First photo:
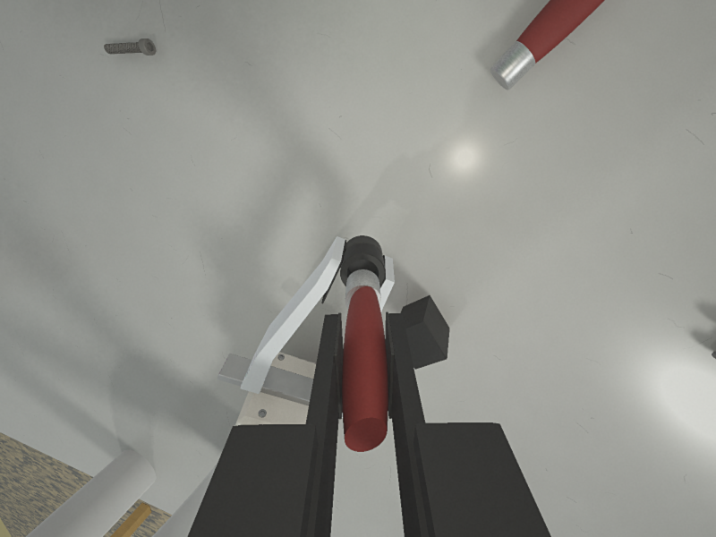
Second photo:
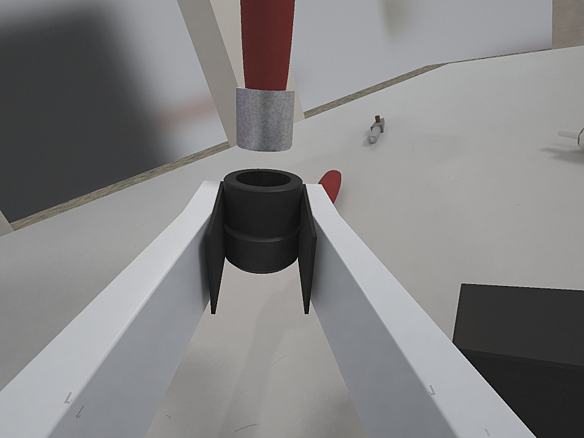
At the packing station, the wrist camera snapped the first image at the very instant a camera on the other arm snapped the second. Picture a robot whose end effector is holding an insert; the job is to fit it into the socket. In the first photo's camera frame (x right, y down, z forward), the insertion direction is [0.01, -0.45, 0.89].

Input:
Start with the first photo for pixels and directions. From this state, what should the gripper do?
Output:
It's lined up and straight, so guide it straight in.
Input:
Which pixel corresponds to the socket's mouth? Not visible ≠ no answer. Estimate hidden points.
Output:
(362, 274)
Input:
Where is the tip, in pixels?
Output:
(362, 283)
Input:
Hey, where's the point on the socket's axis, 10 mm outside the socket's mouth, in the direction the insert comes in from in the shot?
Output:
(362, 285)
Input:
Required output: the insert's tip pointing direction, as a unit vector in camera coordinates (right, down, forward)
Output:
[0.01, -0.45, 0.89]
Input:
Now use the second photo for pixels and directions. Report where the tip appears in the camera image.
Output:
(264, 146)
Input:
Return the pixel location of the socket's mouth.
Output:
(263, 178)
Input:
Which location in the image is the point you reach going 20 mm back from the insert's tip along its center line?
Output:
(266, 60)
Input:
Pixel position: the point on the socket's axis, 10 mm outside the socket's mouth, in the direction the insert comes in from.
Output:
(264, 140)
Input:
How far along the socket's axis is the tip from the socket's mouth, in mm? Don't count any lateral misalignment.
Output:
8 mm
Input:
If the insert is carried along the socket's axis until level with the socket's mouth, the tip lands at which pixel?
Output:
(263, 178)
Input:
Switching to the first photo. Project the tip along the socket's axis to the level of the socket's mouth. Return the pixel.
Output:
(362, 274)
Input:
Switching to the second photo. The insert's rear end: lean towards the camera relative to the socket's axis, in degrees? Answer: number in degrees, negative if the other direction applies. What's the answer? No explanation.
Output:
0.0
